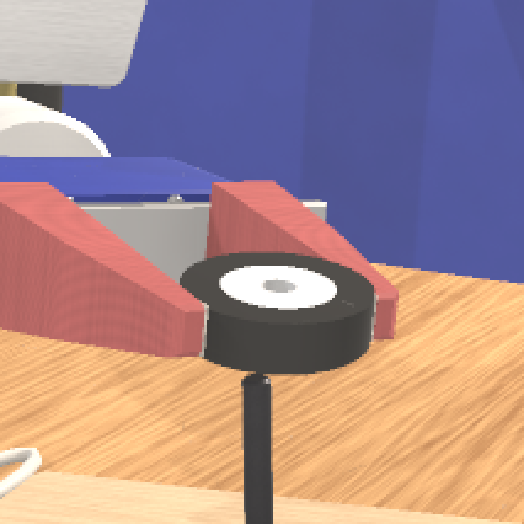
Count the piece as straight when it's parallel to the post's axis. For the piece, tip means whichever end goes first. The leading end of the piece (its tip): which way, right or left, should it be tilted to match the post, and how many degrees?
Right, 5°
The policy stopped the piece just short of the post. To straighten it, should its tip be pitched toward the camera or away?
Its tip should be pitched toward the camera.
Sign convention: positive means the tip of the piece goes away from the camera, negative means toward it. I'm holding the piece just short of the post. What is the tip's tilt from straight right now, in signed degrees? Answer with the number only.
5
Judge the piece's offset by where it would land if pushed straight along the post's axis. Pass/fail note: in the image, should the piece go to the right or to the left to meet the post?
To the left
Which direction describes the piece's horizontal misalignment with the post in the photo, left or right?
Right
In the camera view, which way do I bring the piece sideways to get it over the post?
To the left
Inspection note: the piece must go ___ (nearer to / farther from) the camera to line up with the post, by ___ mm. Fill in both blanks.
Farther from, 8 mm
